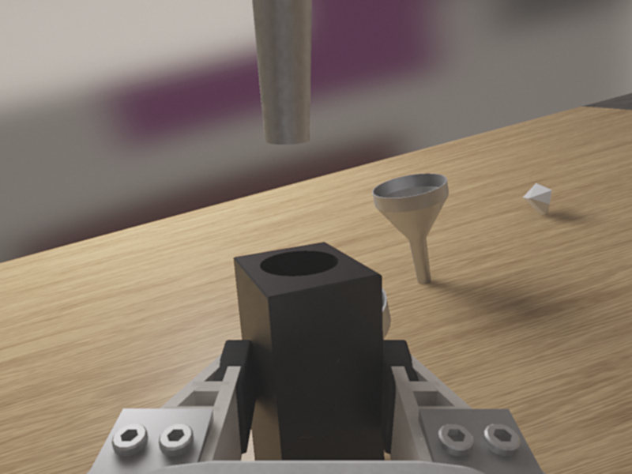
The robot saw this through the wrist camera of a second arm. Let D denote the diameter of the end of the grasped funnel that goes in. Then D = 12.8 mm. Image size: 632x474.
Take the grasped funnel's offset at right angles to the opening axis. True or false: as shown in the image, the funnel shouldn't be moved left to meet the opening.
True
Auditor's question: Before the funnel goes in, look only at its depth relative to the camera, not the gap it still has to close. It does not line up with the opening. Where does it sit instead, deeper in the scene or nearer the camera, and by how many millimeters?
Nearer the camera, 2 mm
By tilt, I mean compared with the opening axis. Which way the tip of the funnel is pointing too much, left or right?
It points too much to the left.
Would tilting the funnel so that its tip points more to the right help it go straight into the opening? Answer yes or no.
yes
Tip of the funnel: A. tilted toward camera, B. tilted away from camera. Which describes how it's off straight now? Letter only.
B
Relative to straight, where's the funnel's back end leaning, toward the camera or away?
It's leaning toward the camera.
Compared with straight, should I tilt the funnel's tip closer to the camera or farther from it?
Closer to the camera.
